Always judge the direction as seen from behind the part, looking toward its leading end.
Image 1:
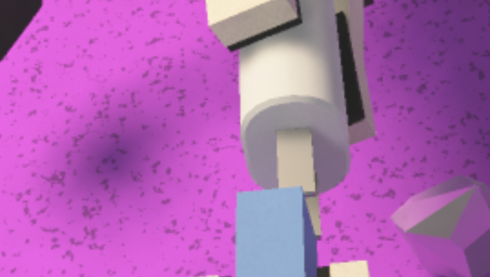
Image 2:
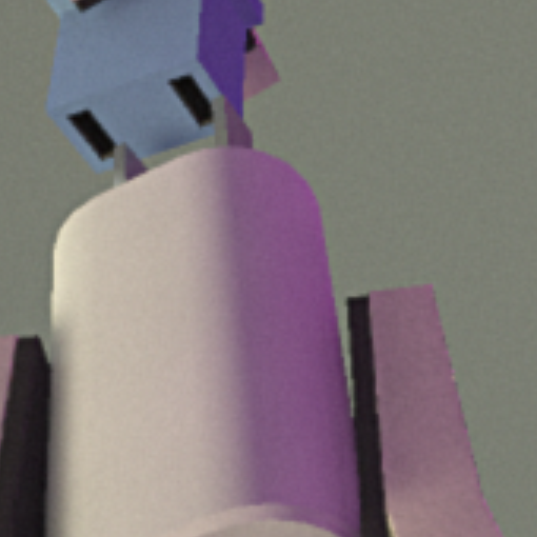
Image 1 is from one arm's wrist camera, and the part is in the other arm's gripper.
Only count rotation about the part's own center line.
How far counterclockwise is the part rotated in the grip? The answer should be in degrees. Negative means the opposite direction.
20.6
